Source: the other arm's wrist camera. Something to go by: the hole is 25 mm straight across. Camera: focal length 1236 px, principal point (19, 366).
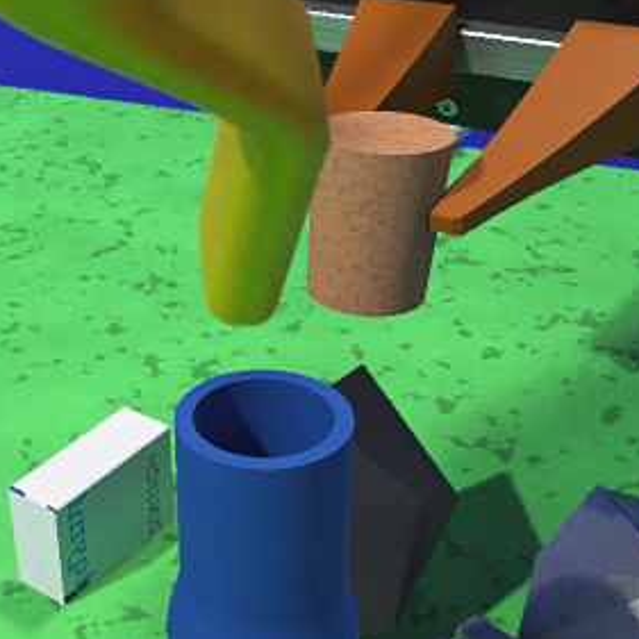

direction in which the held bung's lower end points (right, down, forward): [0.03, 0.88, 0.48]
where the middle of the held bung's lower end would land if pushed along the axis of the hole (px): (364, 304)

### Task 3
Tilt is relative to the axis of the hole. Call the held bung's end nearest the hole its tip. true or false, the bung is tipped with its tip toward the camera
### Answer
true
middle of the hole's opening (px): (262, 416)
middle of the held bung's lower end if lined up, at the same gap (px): (263, 402)
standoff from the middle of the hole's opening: 3.0 mm
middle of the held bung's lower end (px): (365, 291)

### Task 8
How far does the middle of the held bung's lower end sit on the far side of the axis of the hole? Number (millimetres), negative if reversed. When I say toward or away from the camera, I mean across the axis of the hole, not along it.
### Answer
41.5

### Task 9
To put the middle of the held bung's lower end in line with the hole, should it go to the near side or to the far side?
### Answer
near side
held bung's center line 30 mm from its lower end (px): (381, 147)
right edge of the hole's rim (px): (335, 419)
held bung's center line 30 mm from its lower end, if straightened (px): (373, 150)
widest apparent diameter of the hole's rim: 143 px
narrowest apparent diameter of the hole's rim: 79 px
